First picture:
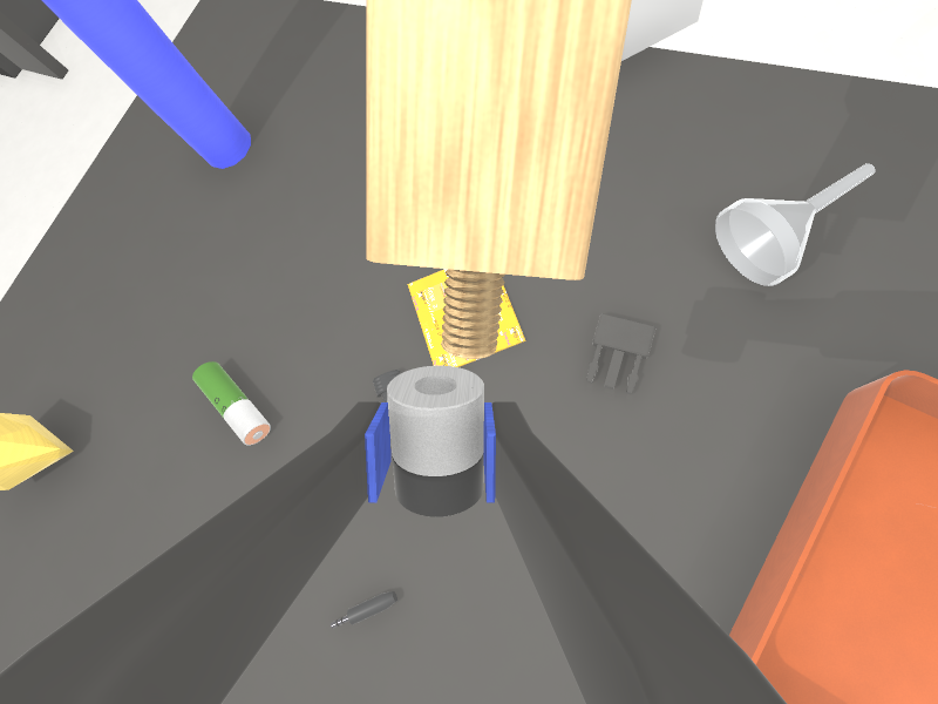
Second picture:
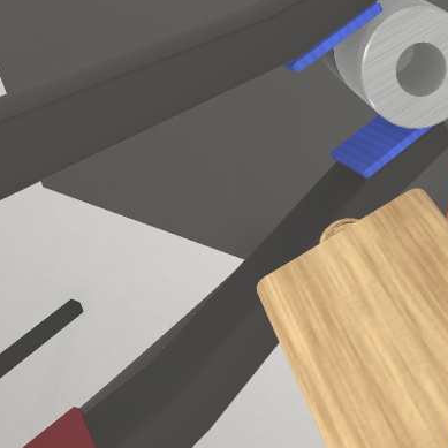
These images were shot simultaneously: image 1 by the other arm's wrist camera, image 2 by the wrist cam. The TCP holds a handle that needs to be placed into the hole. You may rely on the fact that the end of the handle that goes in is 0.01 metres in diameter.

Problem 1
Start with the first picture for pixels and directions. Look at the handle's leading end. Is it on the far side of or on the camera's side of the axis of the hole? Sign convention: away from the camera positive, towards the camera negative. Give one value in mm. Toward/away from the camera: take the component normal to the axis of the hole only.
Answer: -32.8

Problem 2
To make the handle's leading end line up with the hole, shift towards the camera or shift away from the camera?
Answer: Away

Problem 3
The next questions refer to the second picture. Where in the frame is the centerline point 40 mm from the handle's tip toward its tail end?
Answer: (430, 379)

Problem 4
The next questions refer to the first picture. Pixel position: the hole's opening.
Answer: (435, 384)

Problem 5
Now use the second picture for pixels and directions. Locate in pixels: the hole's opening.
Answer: (421, 69)

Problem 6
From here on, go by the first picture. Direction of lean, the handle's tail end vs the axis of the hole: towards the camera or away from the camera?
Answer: Towards

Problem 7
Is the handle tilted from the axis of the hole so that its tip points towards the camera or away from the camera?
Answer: Away

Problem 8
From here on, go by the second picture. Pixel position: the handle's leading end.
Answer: (345, 240)

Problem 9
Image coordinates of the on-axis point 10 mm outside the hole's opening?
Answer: (441, 83)

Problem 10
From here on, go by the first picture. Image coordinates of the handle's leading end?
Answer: (468, 347)

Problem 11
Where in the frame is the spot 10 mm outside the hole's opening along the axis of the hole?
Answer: (434, 348)

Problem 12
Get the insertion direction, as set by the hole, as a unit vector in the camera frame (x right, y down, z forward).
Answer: [0.01, 0.92, 0.39]

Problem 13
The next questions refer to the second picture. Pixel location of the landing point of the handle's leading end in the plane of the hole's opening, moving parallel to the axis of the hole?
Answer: (309, 191)

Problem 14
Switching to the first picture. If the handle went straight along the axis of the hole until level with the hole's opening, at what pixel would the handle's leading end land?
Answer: (469, 459)
